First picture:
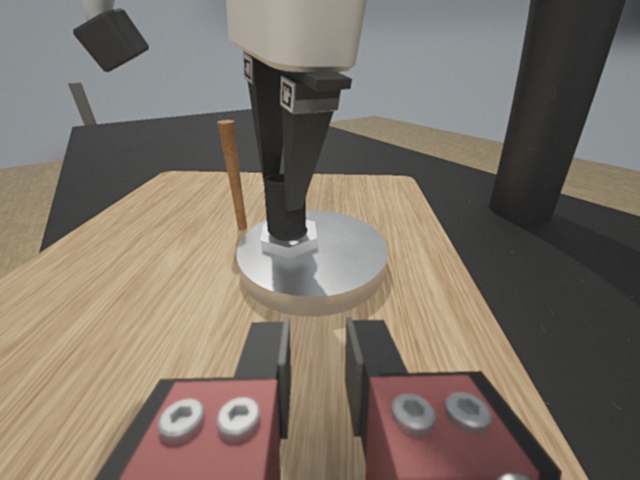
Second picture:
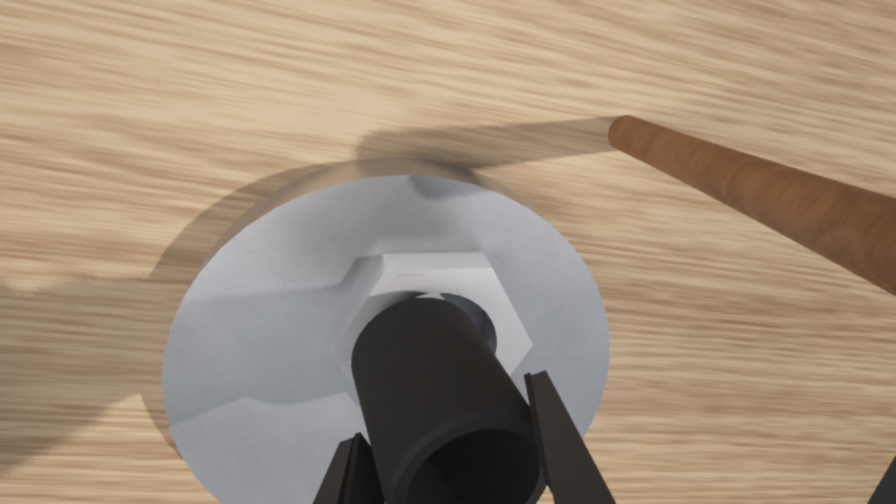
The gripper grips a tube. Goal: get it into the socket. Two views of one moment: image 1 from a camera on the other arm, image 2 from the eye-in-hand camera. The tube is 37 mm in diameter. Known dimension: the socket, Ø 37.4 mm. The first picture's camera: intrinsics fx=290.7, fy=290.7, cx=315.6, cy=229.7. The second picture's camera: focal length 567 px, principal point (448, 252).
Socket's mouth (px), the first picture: (289, 230)
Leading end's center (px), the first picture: (286, 229)
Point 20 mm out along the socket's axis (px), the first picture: (287, 212)
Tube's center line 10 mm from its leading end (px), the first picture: (286, 219)
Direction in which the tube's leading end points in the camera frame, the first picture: [0.00, 0.91, 0.40]
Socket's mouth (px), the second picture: (435, 349)
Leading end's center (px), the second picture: (416, 355)
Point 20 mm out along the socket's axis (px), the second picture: (447, 390)
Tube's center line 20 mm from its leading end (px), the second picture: (436, 399)
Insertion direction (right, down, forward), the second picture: [-0.18, -0.38, 0.91]
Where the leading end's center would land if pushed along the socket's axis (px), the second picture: (414, 345)
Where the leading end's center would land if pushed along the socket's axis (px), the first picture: (287, 234)
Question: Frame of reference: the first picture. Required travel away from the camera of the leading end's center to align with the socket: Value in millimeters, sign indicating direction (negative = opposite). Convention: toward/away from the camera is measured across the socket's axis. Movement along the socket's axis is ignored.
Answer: 6.2
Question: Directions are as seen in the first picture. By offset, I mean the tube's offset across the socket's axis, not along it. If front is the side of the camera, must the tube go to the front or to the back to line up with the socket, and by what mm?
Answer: To the back, 6.2 mm.
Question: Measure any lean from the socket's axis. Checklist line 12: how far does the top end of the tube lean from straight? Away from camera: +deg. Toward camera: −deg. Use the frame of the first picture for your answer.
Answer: 7.1°
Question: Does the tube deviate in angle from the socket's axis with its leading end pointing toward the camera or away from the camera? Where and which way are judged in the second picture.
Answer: Toward
